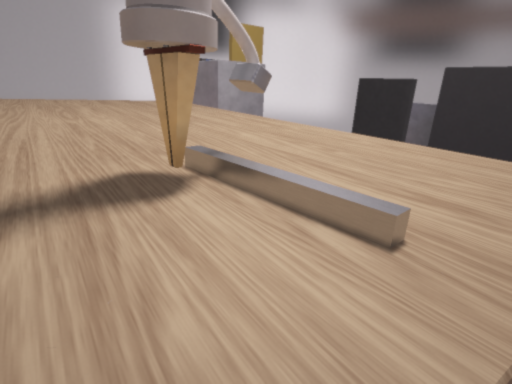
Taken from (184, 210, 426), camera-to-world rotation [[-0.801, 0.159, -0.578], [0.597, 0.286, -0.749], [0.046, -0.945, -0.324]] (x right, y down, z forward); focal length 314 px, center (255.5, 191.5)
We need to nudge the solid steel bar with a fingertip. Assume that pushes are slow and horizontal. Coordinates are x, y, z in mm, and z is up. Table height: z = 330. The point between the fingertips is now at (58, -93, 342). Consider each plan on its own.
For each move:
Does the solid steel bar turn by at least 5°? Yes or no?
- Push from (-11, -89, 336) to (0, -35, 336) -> No
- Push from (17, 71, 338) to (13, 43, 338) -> No
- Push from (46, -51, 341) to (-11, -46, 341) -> Yes
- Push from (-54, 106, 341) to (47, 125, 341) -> Yes
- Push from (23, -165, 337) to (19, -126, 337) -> No
